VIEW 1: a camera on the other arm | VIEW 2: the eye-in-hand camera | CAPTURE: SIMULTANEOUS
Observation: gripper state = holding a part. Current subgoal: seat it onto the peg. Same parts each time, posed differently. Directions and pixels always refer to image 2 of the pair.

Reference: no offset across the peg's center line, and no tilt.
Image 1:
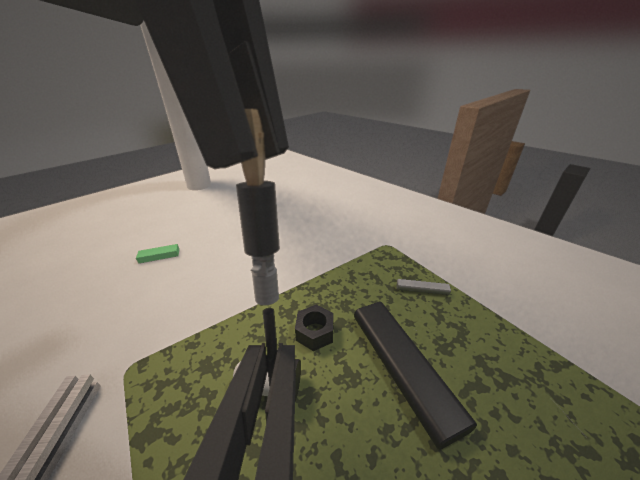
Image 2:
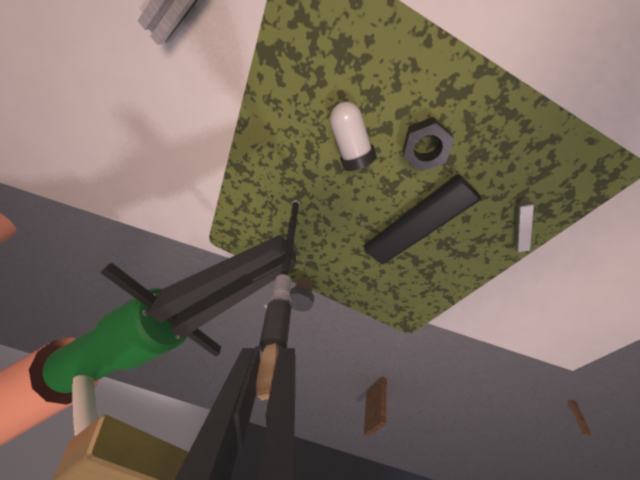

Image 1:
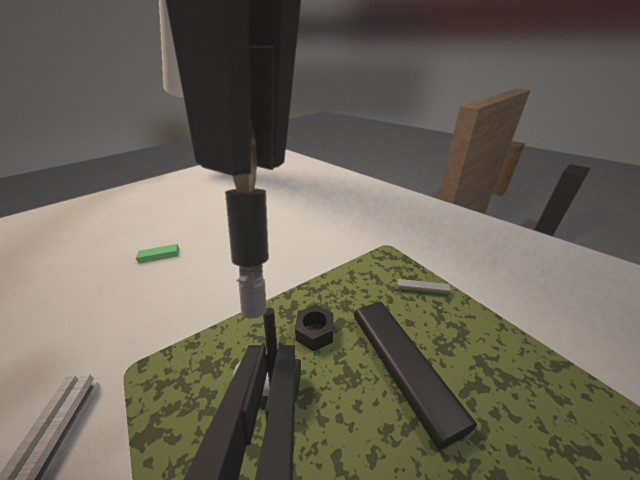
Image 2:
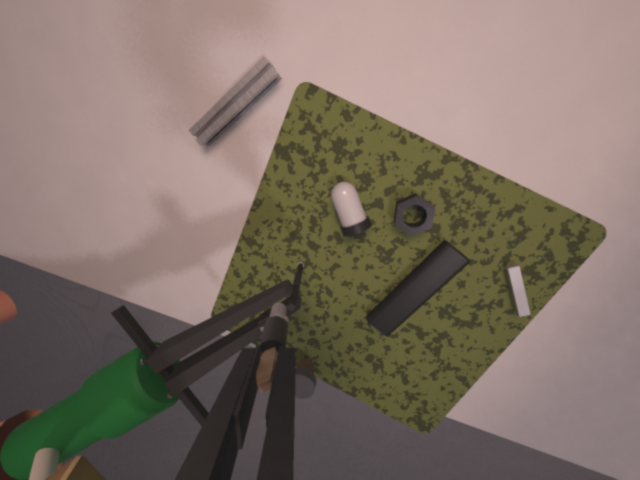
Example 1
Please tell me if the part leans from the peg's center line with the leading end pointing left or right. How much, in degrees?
3° left
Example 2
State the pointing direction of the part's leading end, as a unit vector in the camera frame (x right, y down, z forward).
[-0.07, -0.19, 0.98]

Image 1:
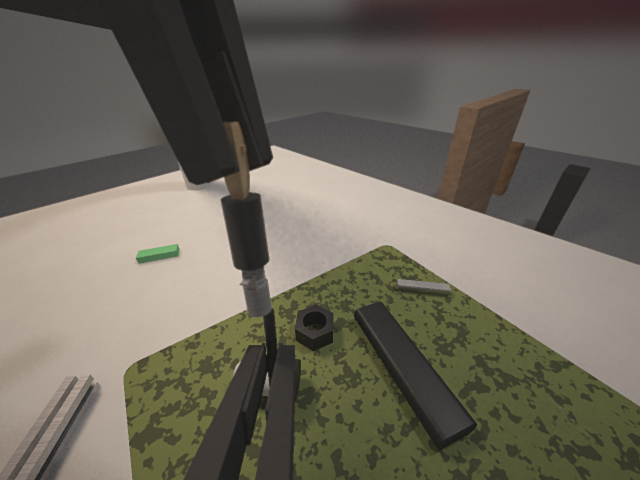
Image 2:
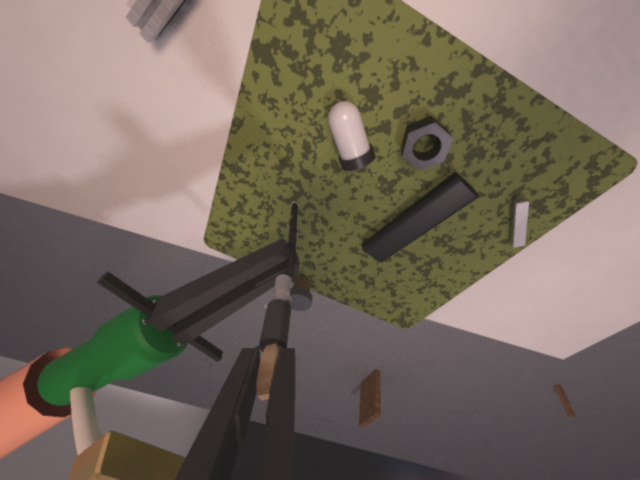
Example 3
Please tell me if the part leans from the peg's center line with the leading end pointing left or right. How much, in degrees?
3° right
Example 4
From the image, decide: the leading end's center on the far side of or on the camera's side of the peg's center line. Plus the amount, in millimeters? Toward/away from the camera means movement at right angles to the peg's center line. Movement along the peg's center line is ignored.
0.9 mm to the camera's side
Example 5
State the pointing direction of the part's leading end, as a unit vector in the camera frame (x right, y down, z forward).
[0.00, -0.56, 0.83]

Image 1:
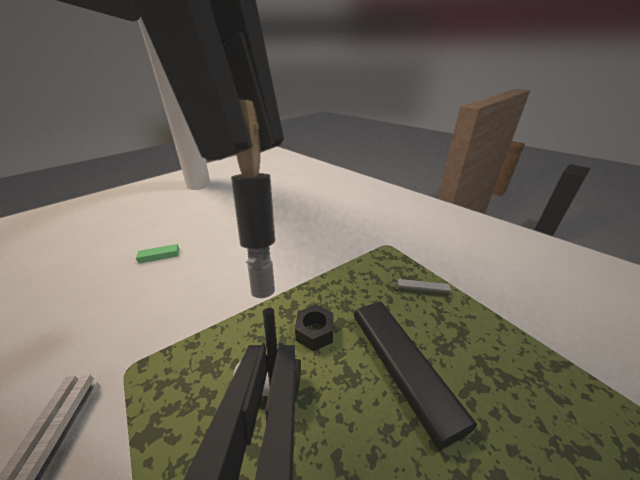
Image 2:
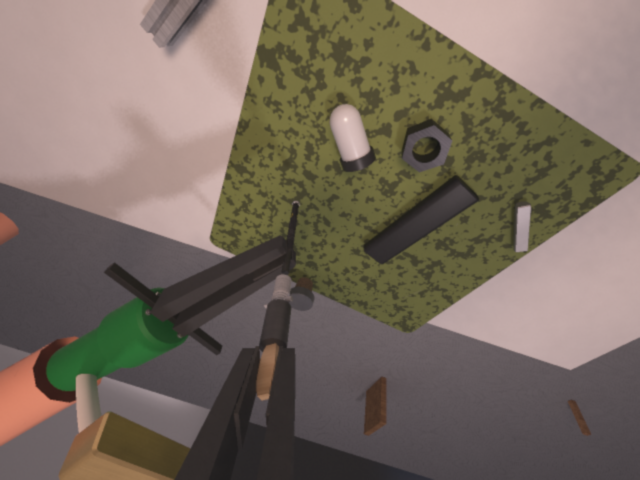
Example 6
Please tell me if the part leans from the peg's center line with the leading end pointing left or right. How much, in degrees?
0°
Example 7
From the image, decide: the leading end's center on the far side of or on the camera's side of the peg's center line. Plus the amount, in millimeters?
2.1 mm to the camera's side
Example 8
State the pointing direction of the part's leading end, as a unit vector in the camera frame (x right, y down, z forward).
[0.00, -0.56, 0.83]

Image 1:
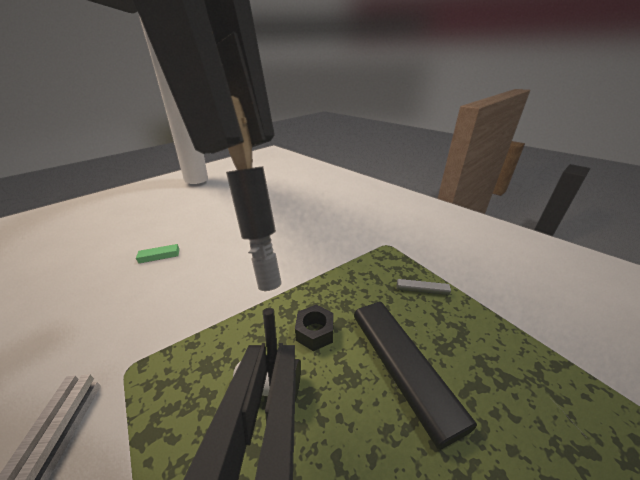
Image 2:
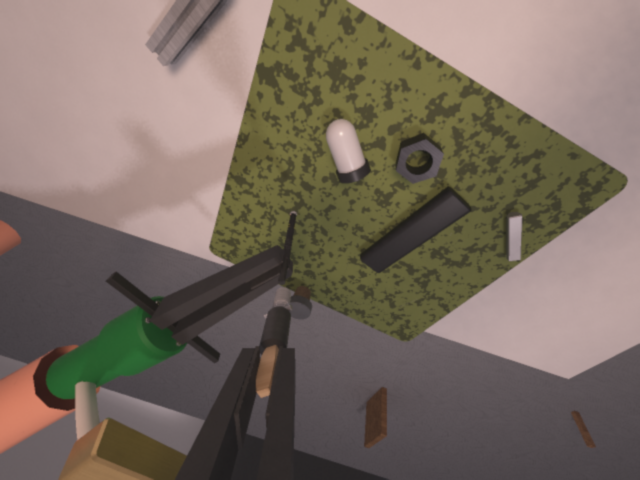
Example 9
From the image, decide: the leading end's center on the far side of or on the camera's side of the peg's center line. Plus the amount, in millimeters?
0.6 mm to the camera's side
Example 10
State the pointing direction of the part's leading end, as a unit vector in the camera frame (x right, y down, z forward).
[-0.01, -0.39, 0.92]

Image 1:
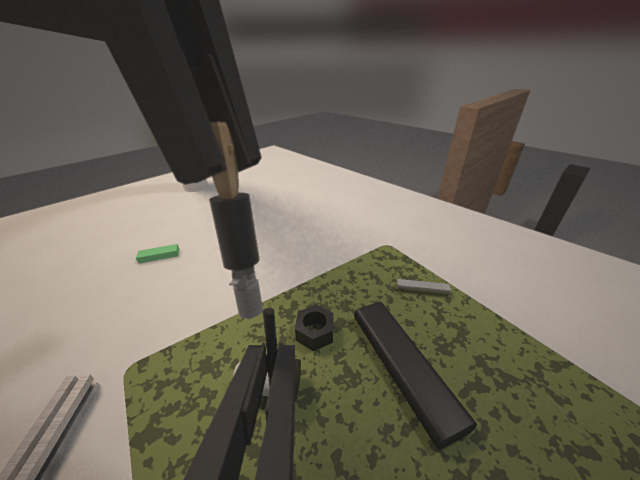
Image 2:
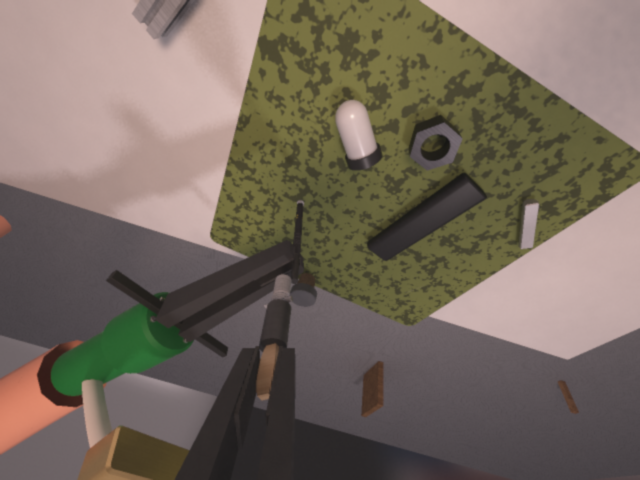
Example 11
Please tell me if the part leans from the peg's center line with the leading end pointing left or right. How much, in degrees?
1° right
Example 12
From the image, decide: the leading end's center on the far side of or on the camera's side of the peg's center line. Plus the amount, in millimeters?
2.9 mm to the camera's side
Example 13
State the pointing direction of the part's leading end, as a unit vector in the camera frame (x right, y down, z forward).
[0.00, -0.56, 0.83]
